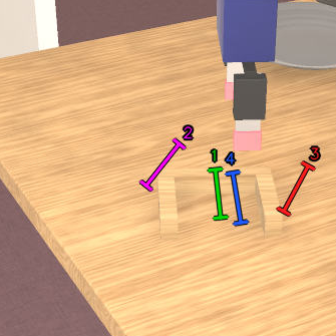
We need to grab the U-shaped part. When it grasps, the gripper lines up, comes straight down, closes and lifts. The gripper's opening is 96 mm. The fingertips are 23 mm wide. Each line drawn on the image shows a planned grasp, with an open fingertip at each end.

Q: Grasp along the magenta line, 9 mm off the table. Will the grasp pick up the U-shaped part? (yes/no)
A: no
